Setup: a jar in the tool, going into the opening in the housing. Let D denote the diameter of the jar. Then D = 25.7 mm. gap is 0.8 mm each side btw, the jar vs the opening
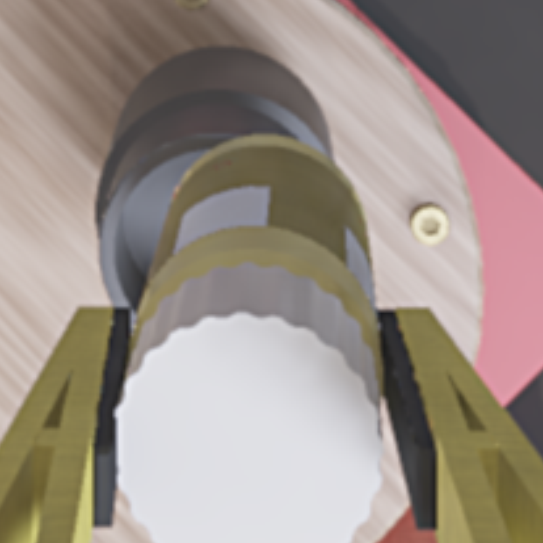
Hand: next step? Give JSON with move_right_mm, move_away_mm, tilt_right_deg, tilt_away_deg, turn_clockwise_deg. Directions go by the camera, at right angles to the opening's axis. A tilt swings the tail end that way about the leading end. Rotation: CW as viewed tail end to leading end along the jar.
{"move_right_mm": -6.6, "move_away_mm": 5.7, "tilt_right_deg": 2, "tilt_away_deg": 0, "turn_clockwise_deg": 0}
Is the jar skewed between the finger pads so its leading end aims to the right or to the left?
right
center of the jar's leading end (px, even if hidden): (267, 230)
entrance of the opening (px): (215, 252)
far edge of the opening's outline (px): (213, 354)
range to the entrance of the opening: 20.7 cm
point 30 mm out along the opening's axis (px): (209, 352)
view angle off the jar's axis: 20°
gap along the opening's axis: 7.2 mm
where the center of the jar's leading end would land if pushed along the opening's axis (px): (266, 211)
